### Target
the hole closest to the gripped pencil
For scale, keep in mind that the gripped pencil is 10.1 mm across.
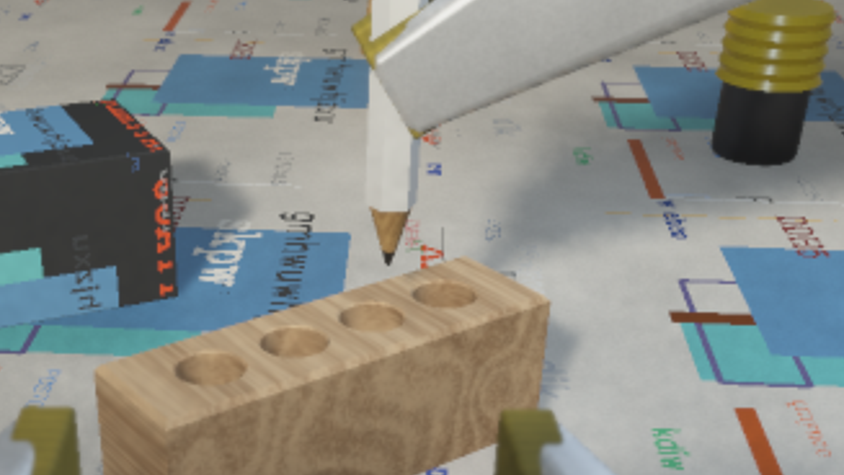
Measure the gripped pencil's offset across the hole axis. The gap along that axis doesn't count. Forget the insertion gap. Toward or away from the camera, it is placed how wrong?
Too far away from the camera
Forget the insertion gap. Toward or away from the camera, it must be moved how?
Toward the camera
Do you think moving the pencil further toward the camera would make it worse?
No
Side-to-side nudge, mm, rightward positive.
-2.8 mm
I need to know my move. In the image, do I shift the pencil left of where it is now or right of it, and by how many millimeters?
Left of it, 2.8 mm
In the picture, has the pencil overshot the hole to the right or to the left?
It has overshot to the right.
